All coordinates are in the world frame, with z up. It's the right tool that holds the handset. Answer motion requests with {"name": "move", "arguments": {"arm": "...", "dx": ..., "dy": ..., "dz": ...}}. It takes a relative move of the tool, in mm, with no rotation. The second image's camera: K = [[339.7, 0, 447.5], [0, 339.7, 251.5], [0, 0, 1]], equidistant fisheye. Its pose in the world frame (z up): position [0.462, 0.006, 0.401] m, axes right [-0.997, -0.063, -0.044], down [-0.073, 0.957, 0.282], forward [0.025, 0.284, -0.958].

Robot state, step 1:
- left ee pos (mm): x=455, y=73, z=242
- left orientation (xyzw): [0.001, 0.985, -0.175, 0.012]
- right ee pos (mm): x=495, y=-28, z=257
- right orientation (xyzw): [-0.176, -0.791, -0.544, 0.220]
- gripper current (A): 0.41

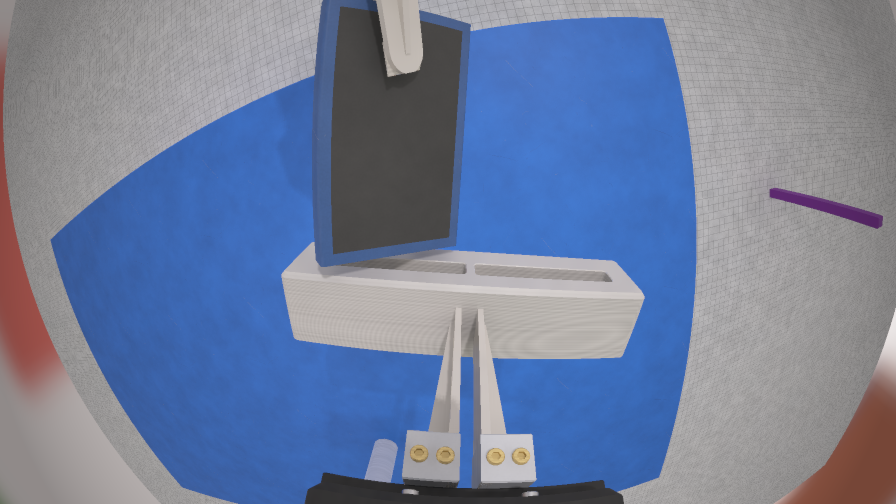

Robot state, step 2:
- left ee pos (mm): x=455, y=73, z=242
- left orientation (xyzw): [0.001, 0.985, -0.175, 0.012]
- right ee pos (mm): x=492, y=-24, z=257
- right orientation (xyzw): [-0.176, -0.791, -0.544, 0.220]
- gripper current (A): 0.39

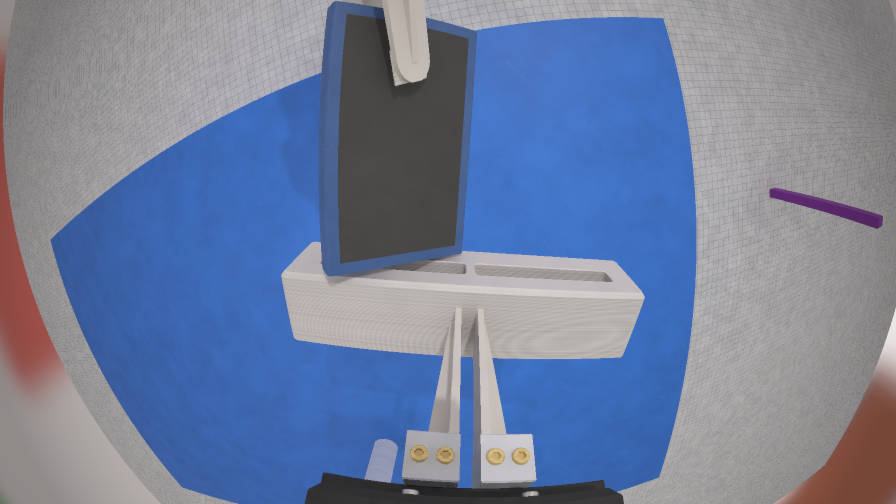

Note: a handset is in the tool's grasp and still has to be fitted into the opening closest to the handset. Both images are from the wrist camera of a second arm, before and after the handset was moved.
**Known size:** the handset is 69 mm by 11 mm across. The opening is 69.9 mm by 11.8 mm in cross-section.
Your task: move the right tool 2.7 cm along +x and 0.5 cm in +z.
{"name": "move", "arguments": {"arm": "right", "dx": 27, "dy": 0, "dz": 5}}
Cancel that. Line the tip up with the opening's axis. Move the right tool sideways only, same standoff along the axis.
{"name": "move", "arguments": {"arm": "right", "dx": 3, "dy": 0, "dz": -3}}
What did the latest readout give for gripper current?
0.39 A
